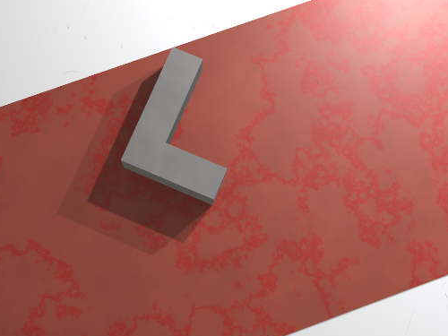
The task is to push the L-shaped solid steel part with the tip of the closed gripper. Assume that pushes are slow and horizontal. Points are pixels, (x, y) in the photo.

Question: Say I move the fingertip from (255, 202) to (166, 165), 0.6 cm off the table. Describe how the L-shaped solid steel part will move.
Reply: It slides, and turns clockwise by about 20° (seen from above).
